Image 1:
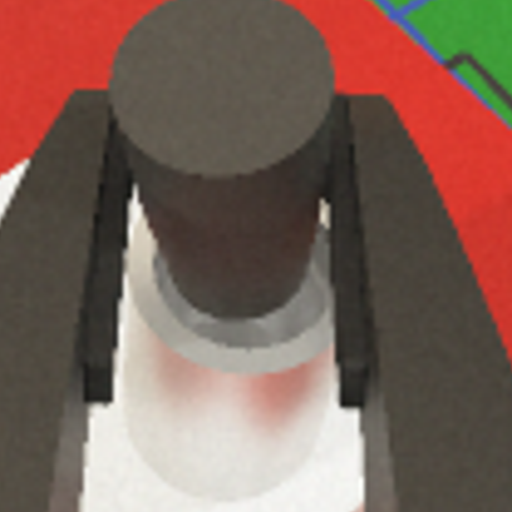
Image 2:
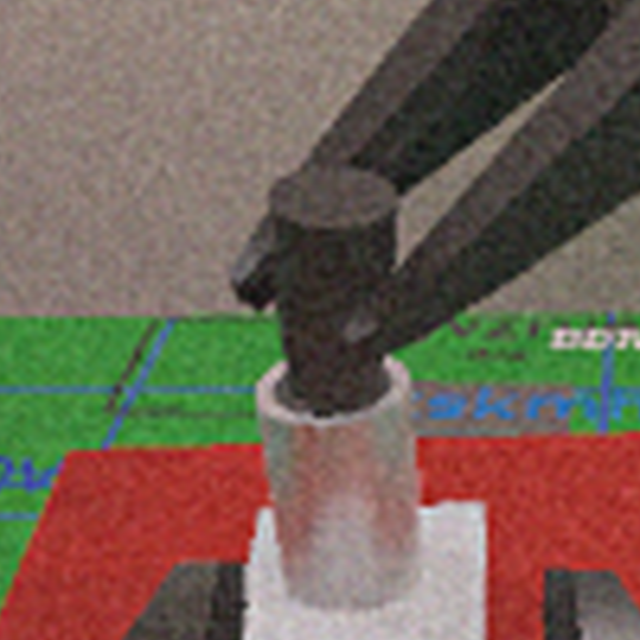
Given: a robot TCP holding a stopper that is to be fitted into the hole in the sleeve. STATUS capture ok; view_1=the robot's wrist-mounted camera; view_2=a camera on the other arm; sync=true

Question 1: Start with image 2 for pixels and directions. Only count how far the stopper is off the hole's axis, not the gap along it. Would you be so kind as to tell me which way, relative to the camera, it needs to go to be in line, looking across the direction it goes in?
Away from the camera
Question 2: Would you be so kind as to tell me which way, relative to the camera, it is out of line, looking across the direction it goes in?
Toward the camera
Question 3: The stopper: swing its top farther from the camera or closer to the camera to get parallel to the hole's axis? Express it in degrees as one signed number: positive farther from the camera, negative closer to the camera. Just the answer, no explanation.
4.3
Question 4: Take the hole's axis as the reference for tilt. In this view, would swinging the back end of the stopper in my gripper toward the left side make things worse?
No
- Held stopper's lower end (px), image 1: (238, 255)
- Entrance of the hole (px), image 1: (246, 263)
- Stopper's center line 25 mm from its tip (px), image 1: (222, 85)
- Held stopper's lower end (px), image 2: (334, 383)
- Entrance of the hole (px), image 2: (332, 386)
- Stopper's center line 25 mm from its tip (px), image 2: (333, 203)
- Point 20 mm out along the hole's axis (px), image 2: (316, 241)
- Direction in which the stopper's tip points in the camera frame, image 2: [-0.04, 0.76, 0.65]
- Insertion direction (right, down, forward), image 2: [0.06, 0.80, 0.60]
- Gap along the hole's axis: 0.8 mm
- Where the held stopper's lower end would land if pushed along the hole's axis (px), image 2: (334, 388)
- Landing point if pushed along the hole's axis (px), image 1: (238, 260)
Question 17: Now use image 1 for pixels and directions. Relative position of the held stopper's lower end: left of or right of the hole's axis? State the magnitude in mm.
Left, 0.7 mm
